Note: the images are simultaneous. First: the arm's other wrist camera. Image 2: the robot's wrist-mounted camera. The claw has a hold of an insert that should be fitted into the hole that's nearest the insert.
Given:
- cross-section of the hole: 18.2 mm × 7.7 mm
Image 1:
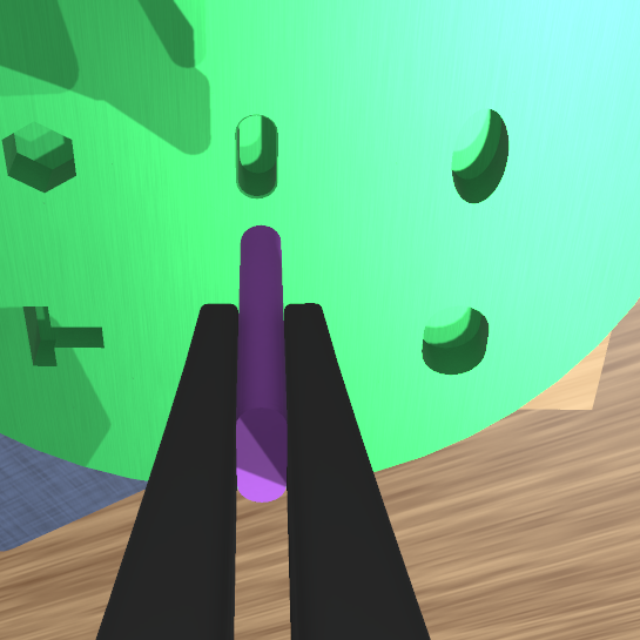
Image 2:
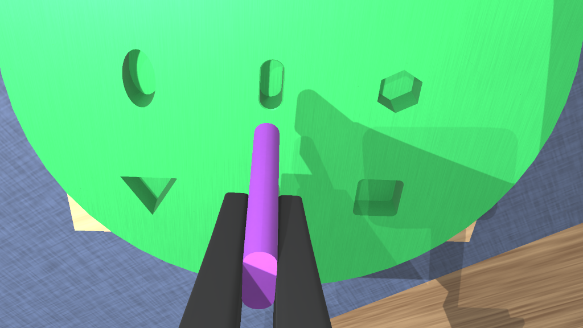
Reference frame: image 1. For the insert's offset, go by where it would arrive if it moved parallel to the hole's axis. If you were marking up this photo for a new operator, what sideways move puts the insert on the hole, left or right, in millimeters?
Left, 2 mm

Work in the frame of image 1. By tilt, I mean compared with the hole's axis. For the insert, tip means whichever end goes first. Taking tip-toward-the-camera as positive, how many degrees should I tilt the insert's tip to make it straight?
2 degrees
